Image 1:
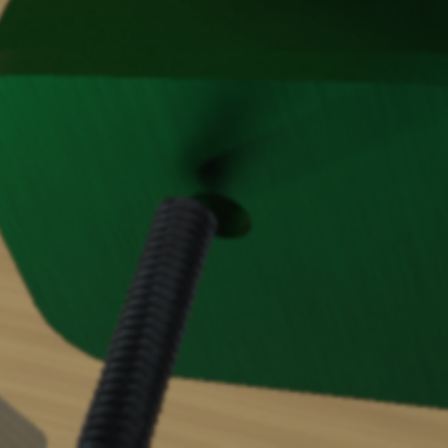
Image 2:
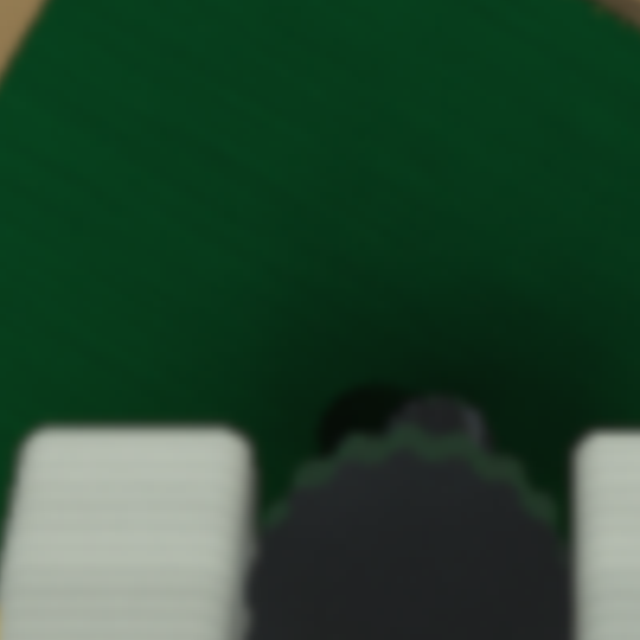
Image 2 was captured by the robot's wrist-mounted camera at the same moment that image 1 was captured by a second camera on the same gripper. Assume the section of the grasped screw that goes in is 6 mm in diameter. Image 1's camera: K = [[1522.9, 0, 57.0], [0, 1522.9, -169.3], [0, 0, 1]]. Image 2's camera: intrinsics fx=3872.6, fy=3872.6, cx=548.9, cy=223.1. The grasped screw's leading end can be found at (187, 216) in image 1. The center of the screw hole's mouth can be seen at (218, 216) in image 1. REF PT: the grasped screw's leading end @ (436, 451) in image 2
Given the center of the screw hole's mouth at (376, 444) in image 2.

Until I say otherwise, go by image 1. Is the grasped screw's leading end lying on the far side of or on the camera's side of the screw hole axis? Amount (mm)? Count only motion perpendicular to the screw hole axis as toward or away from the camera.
Camera's side, 1.7 mm

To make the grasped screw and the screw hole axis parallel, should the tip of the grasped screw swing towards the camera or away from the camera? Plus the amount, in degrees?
Towards, 2°

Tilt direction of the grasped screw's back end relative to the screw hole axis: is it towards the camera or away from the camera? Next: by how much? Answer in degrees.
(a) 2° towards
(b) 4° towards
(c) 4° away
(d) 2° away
a
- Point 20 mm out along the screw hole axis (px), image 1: (157, 395)
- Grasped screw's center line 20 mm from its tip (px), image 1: (128, 397)
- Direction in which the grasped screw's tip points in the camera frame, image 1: [0.31, -0.57, 0.76]
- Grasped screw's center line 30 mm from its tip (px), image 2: (416, 572)
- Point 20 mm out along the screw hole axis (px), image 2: (359, 502)
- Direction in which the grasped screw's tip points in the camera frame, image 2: [0.00, -0.12, 0.99]
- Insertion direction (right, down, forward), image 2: [0.00, -0.08, 1.00]
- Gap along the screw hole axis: 2.6 mm
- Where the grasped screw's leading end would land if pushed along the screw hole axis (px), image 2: (438, 444)
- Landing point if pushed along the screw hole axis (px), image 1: (194, 195)
